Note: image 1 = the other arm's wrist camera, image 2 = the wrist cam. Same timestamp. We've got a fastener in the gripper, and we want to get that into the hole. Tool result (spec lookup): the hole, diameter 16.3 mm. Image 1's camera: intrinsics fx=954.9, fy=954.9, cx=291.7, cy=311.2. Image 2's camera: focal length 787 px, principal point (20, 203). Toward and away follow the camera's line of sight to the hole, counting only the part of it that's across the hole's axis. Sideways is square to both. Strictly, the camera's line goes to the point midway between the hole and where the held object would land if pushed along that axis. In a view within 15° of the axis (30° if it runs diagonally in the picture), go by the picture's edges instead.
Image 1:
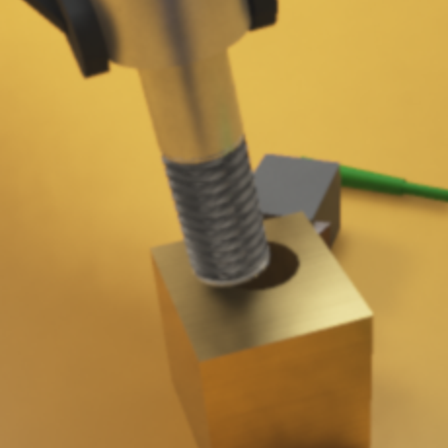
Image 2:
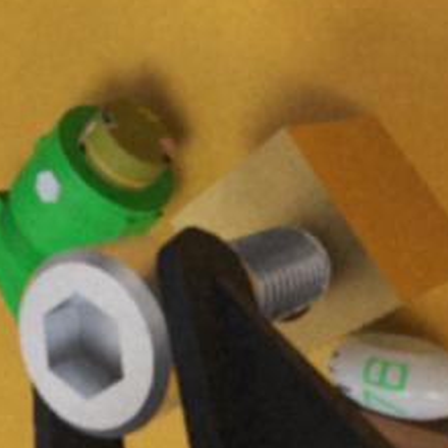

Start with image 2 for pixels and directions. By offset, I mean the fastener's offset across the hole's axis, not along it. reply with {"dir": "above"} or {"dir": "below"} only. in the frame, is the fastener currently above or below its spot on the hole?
{"dir": "above"}
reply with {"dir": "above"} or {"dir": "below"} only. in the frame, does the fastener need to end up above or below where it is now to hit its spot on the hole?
{"dir": "below"}
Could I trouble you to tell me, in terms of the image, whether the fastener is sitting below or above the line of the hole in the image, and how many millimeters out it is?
Above, 1.7 mm
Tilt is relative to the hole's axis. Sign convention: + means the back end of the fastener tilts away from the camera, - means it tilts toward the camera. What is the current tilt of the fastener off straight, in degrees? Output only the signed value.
-6
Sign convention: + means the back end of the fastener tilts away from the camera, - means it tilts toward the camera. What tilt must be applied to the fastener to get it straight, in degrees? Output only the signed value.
+6
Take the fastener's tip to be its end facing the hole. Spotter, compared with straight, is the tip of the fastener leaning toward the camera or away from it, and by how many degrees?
Away from the camera, 6°
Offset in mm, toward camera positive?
5.6 mm
